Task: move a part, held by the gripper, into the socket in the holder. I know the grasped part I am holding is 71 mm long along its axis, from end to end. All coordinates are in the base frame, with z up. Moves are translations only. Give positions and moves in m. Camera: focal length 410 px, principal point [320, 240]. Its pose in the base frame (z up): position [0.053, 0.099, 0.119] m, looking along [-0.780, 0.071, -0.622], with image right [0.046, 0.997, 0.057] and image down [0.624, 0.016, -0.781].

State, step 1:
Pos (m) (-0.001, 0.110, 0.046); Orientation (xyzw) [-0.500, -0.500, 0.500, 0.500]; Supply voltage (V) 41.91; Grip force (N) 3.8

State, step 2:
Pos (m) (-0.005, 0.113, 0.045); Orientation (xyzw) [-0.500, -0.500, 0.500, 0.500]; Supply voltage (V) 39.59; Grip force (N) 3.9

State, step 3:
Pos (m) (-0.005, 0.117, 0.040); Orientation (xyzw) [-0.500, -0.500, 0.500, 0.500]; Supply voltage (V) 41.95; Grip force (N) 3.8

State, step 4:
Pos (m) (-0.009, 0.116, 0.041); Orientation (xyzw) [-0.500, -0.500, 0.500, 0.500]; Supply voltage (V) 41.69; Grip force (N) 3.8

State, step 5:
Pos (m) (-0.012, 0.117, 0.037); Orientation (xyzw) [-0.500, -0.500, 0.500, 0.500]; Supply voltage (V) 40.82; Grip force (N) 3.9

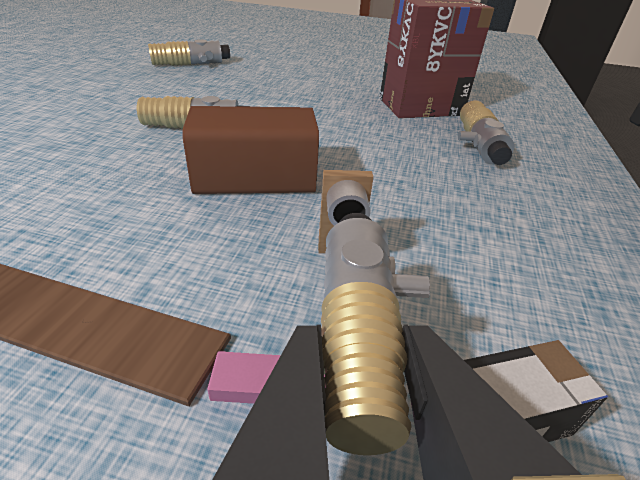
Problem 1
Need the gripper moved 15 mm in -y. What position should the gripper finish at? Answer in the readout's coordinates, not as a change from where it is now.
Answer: (-0.012, 0.102, 0.037)
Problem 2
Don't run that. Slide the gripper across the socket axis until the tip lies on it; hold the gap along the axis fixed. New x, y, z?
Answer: (-0.012, 0.117, 0.030)
